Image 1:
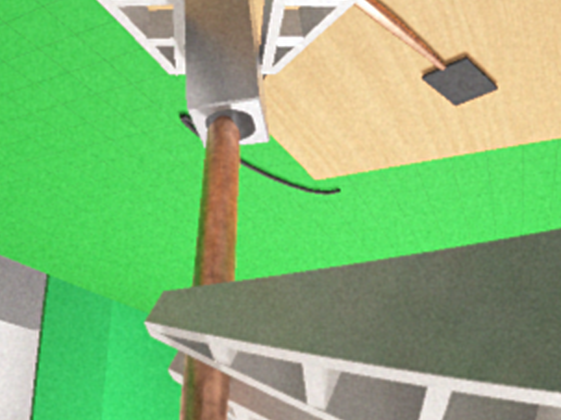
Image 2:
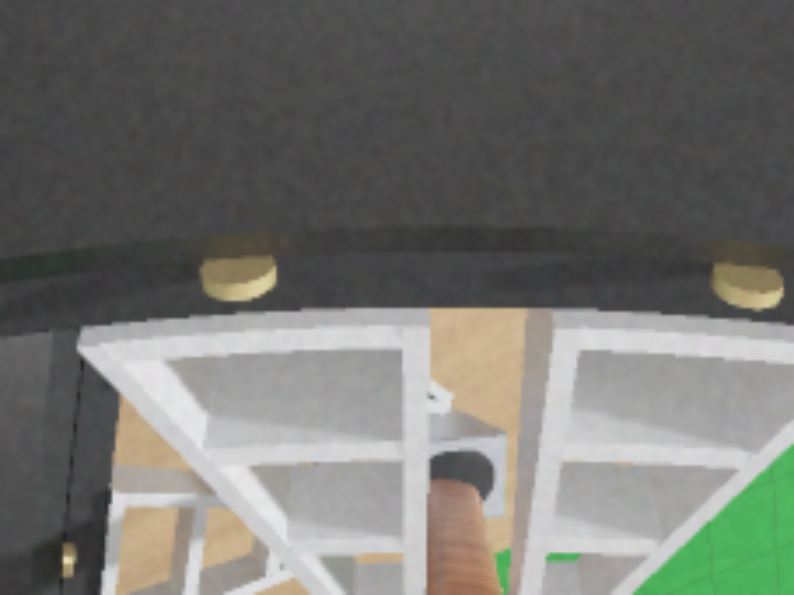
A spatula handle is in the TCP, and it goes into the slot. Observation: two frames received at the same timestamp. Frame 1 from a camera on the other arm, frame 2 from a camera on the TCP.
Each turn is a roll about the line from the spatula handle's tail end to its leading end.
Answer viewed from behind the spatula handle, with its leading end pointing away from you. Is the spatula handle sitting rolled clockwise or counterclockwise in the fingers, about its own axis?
Clockwise
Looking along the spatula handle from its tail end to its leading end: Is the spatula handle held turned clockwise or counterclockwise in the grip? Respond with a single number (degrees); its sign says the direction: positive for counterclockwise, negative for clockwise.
-10
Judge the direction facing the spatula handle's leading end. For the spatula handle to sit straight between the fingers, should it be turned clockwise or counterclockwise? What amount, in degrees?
10° clockwise
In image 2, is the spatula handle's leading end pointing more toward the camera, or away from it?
Away
